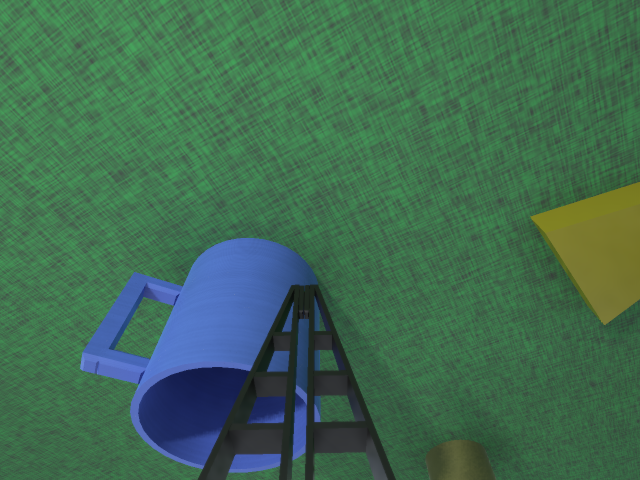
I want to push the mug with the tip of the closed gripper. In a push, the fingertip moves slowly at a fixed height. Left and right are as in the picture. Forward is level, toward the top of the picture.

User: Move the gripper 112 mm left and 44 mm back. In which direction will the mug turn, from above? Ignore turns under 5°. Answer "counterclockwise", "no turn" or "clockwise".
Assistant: counterclockwise

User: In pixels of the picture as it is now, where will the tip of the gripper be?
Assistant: [62, 363]

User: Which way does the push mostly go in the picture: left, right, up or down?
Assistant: left
